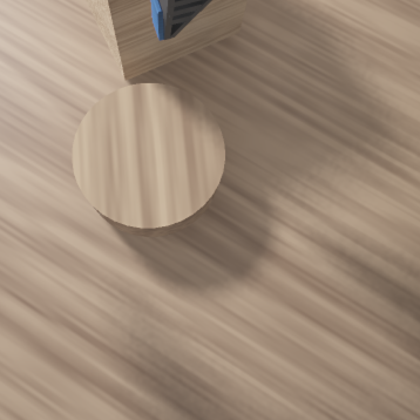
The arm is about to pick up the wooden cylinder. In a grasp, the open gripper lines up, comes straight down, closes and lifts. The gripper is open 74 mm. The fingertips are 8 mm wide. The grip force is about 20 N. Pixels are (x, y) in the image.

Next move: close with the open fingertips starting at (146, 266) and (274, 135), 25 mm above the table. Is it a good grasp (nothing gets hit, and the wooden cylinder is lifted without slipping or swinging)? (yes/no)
no
